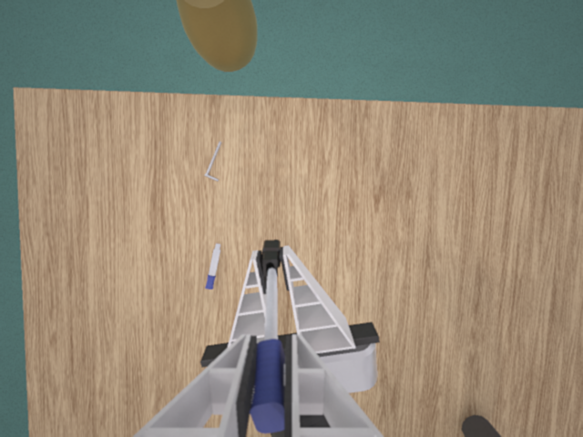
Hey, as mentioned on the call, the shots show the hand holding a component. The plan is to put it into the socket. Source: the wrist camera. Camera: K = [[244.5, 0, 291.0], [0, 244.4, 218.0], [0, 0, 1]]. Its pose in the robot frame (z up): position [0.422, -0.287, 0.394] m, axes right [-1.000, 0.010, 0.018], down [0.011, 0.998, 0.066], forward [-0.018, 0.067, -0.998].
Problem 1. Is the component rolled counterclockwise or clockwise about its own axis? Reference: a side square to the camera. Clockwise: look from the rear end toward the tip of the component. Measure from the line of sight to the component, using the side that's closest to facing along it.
counterclockwise

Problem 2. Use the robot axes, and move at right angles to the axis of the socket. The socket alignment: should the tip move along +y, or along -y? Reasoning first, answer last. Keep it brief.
Move right ≈ -1.6 mm, along [-0.99, 0.11, -0.04]
Move to the far side ≈ -2.4 mm, along [0.12, 0.95, -0.29]
y: -1.6 × 0.11 + -2.4 × 0.95 = -2.5 mm
Answer: -y

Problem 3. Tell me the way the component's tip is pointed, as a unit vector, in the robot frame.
[0.04, -0.28, -0.96]

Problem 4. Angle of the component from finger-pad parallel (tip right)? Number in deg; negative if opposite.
-3

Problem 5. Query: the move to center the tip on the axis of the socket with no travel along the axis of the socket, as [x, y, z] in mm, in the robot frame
[1.3, -2.5, 0.8]

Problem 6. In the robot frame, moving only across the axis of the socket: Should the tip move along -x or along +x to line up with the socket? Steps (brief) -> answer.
Move right ≈ -1.6 mm, along [-0.99, 0.11, -0.04]
Move to the far side ≈ -2.4 mm, along [0.12, 0.95, -0.29]
x: -1.6 × -0.99 + -2.4 × 0.12 = 1.3 mm
Answer: +x

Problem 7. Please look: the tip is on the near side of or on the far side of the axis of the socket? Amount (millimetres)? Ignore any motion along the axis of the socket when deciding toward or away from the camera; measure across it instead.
far side, 2.4 mm

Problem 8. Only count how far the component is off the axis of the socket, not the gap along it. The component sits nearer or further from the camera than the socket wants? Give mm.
Further, 2.4 mm.

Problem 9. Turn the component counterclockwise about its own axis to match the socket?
no

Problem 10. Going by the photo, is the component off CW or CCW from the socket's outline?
It's off 10° CCW.

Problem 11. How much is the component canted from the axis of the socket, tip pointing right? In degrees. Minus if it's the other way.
-2

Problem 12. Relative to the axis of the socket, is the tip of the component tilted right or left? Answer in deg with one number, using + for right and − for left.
-2

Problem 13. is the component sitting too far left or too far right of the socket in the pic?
too far right

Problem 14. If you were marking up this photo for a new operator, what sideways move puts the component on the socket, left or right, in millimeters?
Left, 1.6 mm

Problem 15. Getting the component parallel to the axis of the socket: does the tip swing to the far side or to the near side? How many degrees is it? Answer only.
near side, 1°

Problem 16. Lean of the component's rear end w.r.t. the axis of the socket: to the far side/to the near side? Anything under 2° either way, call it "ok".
ok

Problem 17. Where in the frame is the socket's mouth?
[270, 268]

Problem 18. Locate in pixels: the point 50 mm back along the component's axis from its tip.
[270, 347]

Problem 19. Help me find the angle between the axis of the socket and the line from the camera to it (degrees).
33°

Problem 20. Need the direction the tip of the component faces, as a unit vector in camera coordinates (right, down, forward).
[-0.06, -0.34, 0.94]

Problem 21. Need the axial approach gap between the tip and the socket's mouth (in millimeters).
1.5 mm

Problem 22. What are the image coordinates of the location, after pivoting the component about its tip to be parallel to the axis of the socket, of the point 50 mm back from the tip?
[265, 349]

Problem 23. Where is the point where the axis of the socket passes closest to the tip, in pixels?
[270, 269]

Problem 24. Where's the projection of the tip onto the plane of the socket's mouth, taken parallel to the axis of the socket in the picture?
[272, 272]
